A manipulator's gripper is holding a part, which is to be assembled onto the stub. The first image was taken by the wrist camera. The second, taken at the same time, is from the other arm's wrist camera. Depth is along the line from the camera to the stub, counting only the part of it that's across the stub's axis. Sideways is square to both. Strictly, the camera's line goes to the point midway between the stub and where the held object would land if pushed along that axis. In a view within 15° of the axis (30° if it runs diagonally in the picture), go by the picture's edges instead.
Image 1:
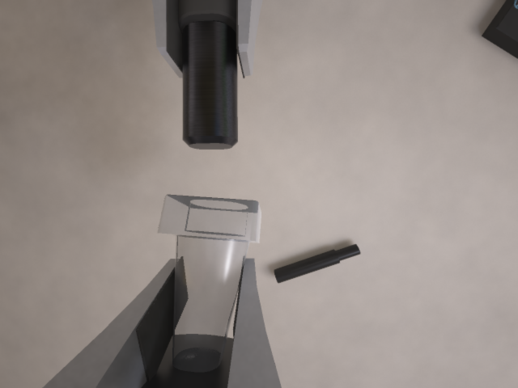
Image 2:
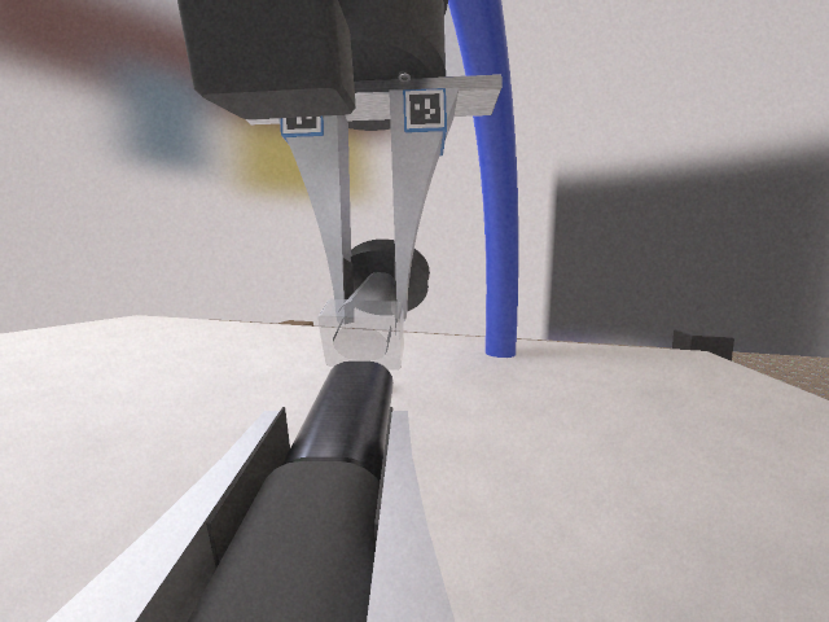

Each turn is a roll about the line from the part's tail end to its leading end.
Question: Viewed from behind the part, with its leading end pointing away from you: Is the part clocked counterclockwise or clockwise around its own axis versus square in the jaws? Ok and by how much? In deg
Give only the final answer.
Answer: 2.0° counterclockwise
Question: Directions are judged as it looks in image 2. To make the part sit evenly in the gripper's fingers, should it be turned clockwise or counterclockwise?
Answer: Counterclockwise
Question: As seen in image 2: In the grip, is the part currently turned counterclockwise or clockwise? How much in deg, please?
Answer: 2.0° clockwise
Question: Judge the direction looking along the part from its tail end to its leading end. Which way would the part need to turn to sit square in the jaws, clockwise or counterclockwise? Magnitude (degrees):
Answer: 2.0° clockwise
